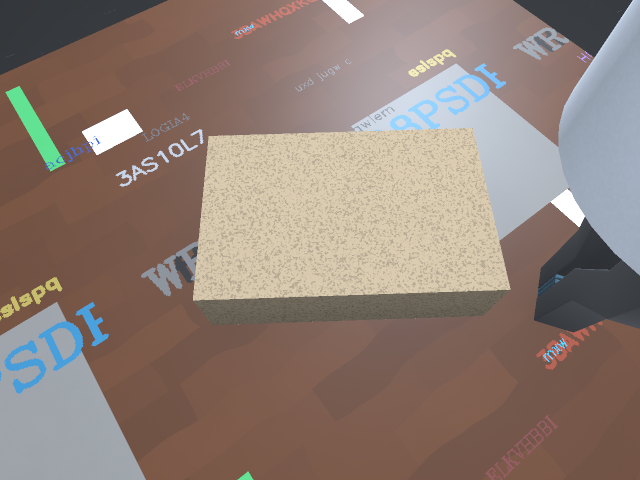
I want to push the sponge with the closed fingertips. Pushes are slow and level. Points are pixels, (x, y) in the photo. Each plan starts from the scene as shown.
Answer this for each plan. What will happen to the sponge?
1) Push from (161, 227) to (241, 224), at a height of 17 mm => It slides along with almost no turn.
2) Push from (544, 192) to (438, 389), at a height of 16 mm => It slides, and turns clockwise by about 25° (seen from above).
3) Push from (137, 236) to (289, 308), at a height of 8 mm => It slides, and turns counterclockwise by about 20° (seen from above).
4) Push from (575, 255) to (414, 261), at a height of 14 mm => It slides, and turns clockwise by about 15° (seen from above).
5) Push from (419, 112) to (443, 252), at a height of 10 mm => It slides, and turns clockwise by about 40° (seen from above).
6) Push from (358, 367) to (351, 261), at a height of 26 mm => It slides along with almost no turn.
